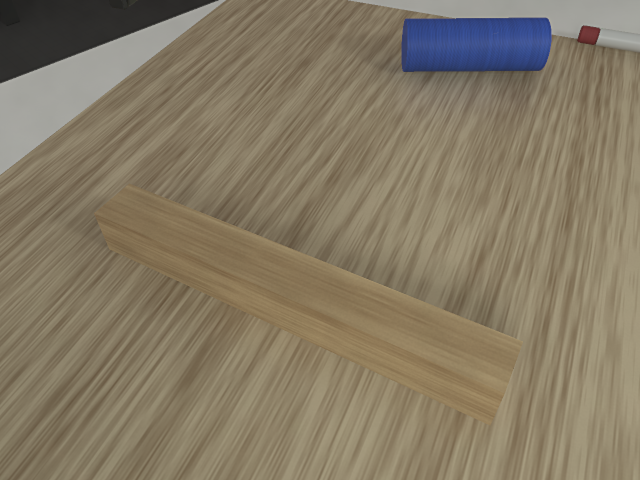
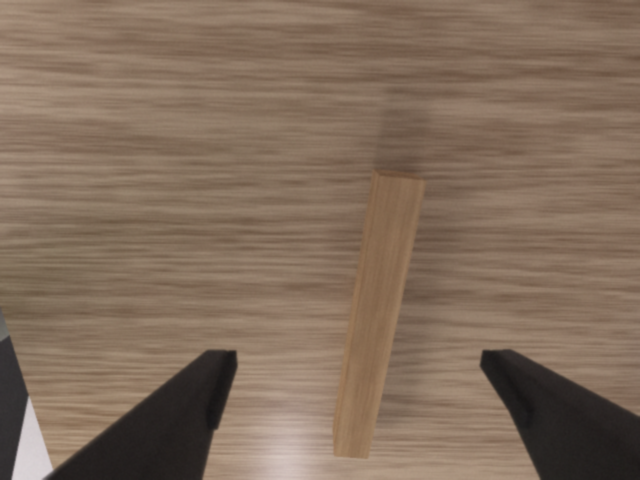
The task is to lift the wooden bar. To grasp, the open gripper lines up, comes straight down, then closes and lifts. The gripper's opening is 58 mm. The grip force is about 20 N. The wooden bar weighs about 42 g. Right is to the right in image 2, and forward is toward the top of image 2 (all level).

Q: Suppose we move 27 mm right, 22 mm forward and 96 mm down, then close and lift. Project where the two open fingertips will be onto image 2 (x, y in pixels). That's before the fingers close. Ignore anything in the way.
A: [334, 187] and [456, 187]

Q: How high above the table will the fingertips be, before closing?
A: 6 mm

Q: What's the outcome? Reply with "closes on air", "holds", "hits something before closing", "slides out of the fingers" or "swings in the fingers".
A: holds

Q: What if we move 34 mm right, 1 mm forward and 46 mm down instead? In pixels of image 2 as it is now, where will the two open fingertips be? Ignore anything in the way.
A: [359, 272] and [519, 272]
